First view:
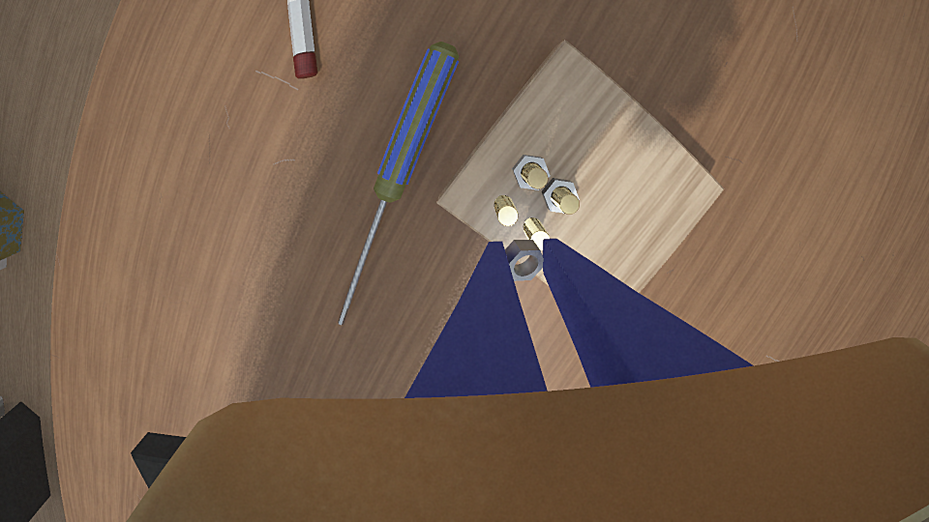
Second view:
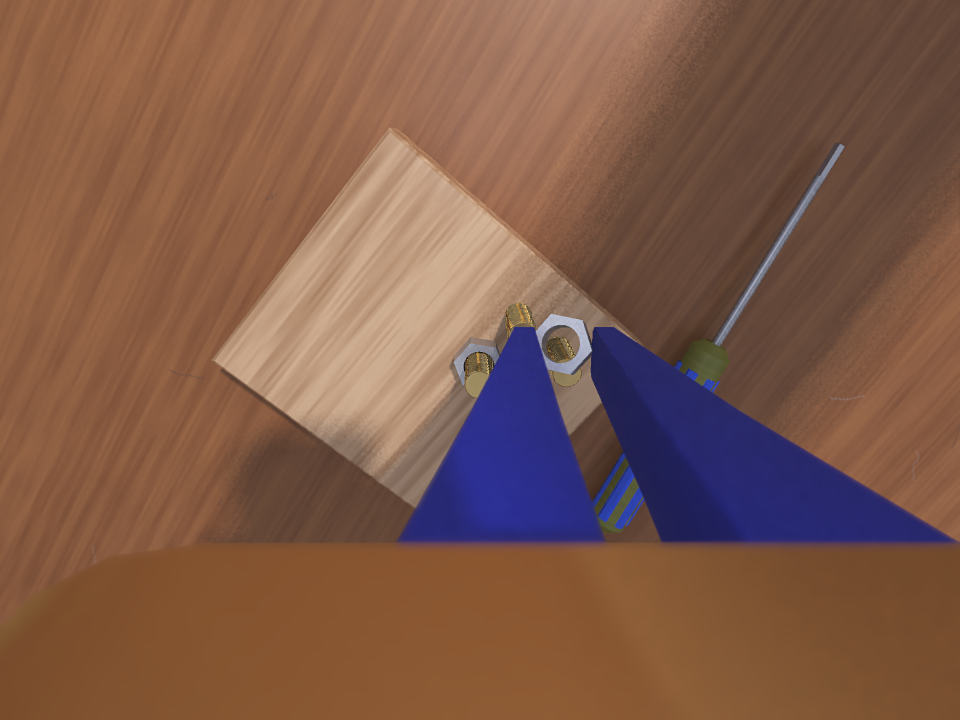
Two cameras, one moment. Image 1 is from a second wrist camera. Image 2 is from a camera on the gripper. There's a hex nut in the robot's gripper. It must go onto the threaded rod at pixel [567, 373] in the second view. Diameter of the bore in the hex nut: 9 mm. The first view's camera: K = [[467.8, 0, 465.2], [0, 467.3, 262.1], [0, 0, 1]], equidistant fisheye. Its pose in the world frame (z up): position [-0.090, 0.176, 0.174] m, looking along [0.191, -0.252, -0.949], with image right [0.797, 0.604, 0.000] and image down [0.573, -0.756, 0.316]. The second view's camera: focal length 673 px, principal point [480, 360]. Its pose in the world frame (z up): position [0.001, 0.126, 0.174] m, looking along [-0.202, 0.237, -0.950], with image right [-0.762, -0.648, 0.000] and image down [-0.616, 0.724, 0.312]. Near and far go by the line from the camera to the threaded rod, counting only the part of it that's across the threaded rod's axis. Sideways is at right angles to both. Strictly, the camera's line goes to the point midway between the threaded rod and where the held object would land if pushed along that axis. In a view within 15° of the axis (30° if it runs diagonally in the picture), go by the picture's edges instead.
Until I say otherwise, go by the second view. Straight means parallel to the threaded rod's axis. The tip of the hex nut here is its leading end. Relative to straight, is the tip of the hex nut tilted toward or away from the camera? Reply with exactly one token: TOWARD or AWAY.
AWAY

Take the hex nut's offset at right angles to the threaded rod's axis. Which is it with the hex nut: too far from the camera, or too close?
Too close to the camera, 11.3 mm.

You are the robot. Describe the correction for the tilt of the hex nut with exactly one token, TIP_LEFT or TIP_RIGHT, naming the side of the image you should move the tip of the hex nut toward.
TIP_LEFT

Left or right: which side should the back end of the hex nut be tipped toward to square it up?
Right

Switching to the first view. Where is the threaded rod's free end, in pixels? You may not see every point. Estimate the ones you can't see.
[508, 216]

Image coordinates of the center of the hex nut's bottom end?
[518, 254]

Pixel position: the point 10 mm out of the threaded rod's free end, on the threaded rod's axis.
[510, 222]

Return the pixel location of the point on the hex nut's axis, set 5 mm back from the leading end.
[524, 262]

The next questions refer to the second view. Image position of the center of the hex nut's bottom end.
[564, 345]

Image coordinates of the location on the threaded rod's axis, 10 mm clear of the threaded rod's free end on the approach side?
[572, 386]

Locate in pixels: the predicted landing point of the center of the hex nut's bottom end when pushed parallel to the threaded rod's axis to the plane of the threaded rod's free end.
[559, 332]

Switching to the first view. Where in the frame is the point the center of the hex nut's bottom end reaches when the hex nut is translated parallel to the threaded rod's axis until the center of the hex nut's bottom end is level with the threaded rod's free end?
[515, 244]

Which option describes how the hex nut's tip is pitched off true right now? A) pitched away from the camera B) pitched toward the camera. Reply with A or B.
B
